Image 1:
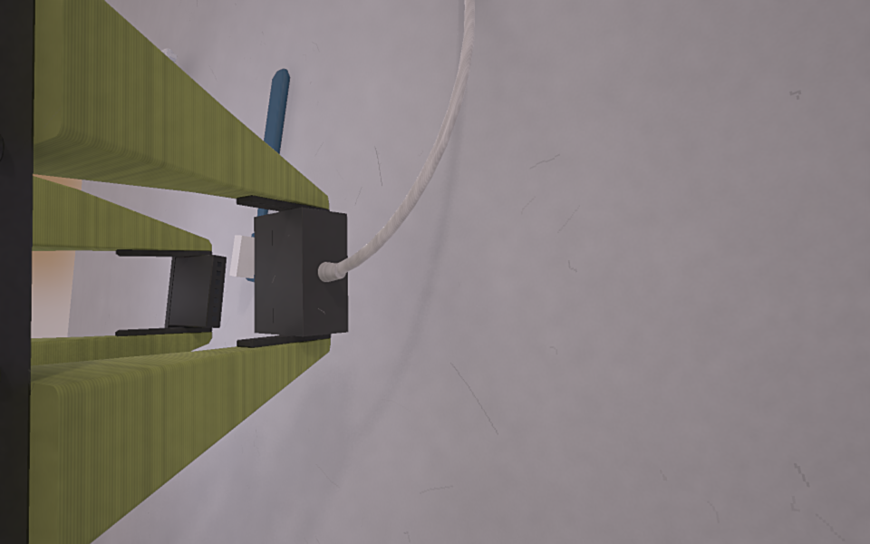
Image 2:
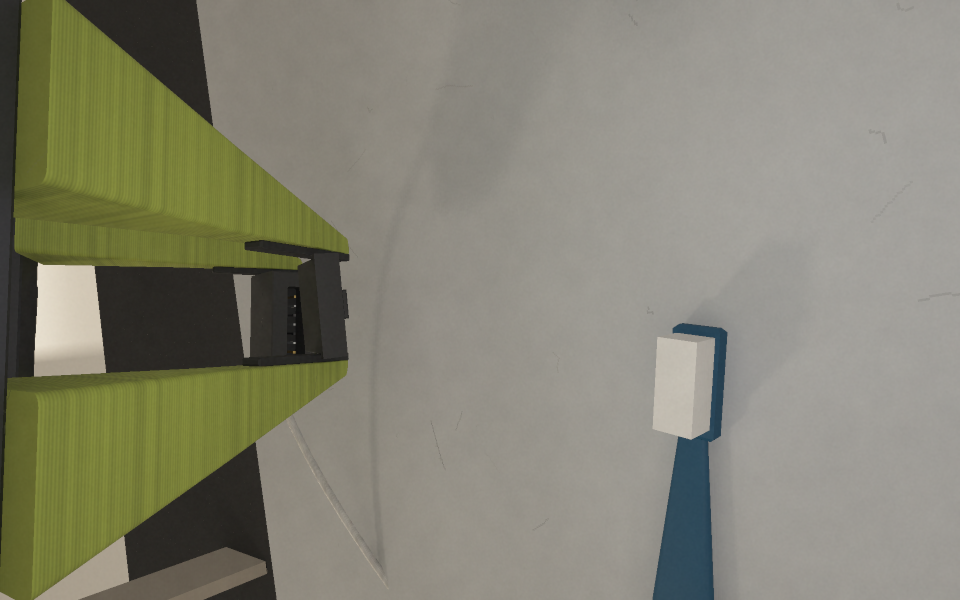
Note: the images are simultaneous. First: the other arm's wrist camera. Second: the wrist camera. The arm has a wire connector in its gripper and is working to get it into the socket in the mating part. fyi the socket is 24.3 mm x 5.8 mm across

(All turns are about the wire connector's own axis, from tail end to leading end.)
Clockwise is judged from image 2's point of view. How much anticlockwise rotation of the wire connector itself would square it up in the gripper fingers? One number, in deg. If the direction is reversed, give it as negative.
-6

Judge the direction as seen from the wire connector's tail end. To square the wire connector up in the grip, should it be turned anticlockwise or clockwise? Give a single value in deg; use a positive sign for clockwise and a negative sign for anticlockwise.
+6

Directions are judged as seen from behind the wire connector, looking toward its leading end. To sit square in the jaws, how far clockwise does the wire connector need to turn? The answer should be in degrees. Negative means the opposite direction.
+6
